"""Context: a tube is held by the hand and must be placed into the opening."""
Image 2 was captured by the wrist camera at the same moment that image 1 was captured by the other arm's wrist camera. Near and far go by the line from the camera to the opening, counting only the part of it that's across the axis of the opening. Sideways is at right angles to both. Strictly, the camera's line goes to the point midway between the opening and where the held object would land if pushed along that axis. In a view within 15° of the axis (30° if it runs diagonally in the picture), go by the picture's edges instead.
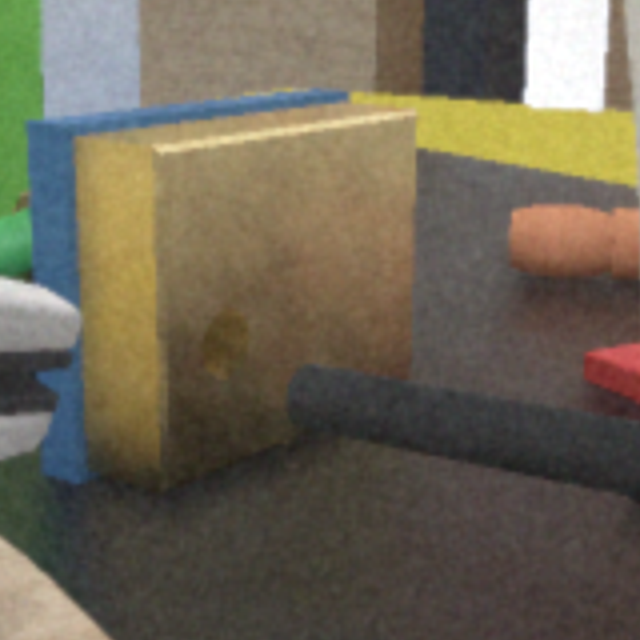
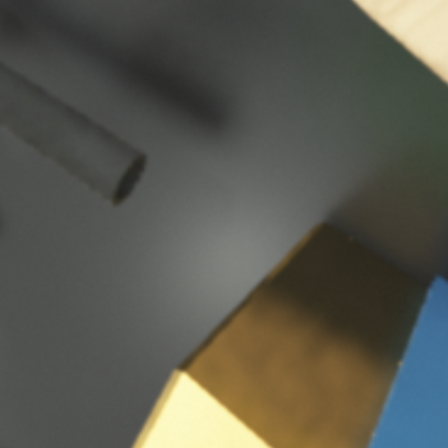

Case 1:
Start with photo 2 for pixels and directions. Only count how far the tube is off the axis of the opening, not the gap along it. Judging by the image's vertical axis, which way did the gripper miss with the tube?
Up
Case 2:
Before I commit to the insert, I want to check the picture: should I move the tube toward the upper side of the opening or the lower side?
Move it toward the lower side in the picture.
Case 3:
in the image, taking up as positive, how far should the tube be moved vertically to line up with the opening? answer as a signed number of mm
-10.1 mm
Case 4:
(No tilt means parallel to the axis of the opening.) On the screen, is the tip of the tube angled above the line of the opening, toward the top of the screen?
Yes
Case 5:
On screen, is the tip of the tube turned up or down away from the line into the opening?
up
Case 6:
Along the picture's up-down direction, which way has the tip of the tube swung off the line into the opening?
Upward
